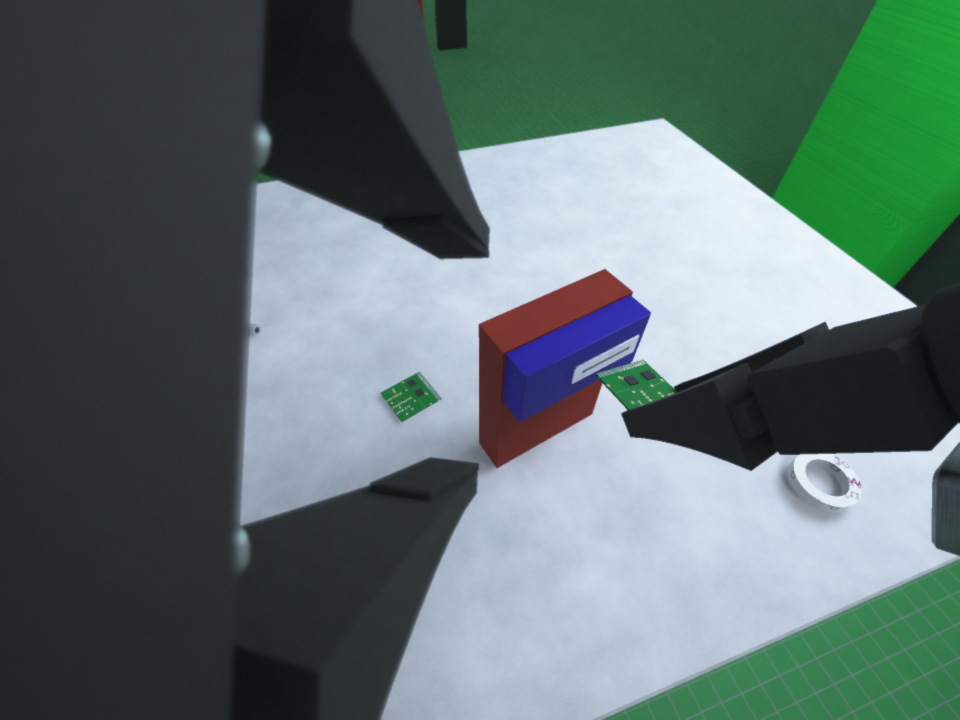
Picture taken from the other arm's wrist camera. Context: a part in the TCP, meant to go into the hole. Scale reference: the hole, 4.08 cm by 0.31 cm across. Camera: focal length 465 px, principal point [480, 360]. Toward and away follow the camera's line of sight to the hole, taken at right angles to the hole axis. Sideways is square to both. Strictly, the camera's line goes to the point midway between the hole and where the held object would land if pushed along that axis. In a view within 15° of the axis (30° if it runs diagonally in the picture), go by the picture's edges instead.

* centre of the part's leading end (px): [619, 367]
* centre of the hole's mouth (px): [606, 359]
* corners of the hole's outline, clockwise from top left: [582, 370], [629, 346], [628, 349], [581, 373]
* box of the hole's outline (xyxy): [581, 346, 629, 373]
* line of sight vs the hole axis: 67°
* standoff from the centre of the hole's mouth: 11.6 mm
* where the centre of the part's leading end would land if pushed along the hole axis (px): [607, 355]
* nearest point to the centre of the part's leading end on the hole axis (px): [618, 371]

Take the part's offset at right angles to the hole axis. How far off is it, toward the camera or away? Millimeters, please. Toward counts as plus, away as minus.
+3.9 mm

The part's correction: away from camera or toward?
Away from the camera.

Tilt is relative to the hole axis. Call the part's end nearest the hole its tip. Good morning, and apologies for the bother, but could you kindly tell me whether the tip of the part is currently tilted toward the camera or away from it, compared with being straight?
Away

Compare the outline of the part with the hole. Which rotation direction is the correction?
Counterclockwise
